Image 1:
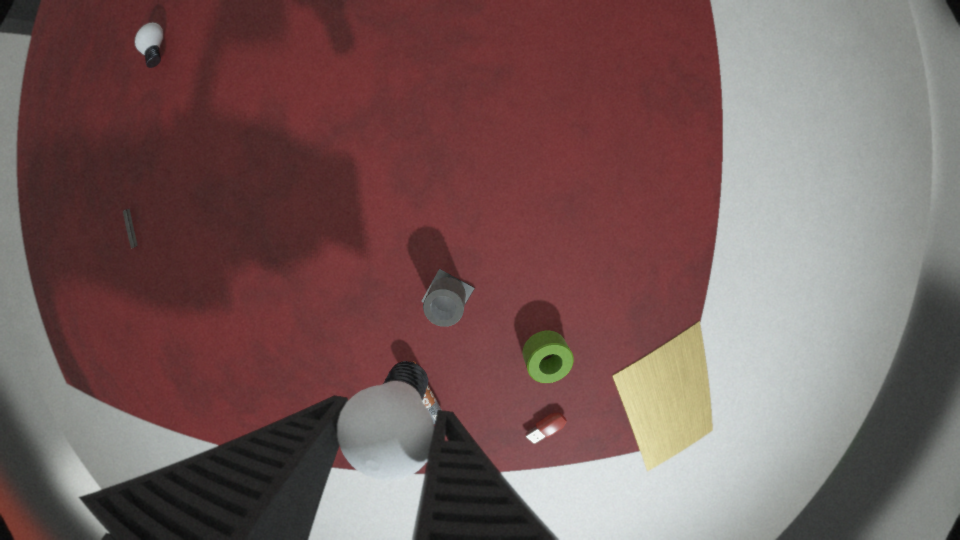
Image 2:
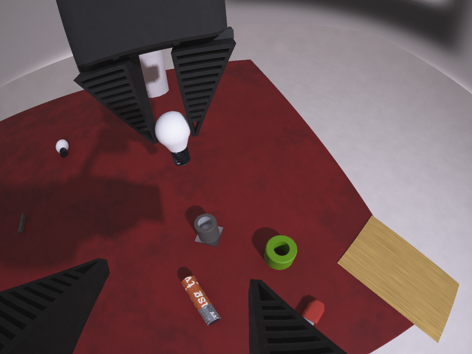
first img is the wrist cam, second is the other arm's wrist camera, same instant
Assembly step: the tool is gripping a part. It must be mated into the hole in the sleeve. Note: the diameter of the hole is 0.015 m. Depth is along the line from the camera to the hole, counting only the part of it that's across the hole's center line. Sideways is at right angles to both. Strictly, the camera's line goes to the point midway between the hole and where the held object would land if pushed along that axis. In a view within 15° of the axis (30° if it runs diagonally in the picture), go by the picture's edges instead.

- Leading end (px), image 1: (408, 377)
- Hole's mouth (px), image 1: (443, 308)
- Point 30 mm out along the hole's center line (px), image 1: (436, 330)
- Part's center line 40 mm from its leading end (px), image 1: (376, 457)
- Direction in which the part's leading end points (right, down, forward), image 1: [0.02, -0.21, 0.98]
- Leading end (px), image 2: (182, 160)
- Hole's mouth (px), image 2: (205, 222)
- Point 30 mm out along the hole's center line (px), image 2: (199, 204)
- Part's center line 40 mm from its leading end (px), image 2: (169, 117)
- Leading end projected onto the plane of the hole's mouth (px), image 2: (201, 218)
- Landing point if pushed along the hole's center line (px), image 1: (438, 298)
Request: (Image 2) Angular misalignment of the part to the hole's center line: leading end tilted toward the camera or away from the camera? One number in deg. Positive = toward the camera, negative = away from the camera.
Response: 2
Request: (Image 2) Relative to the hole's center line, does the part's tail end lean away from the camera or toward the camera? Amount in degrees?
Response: Away, 2 degrees
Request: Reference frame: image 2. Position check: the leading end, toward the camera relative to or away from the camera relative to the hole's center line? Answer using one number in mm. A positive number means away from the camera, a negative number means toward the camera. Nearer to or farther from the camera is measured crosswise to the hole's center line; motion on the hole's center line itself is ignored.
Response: 6
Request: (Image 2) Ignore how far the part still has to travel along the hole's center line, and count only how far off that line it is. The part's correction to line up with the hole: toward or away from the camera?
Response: Toward
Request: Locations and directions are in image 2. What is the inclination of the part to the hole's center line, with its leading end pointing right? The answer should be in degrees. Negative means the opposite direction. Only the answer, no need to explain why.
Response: 0
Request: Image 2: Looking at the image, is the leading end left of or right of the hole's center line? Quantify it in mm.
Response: Left, 2 mm
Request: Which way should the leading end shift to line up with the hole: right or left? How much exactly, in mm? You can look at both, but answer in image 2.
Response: Right, 2 mm
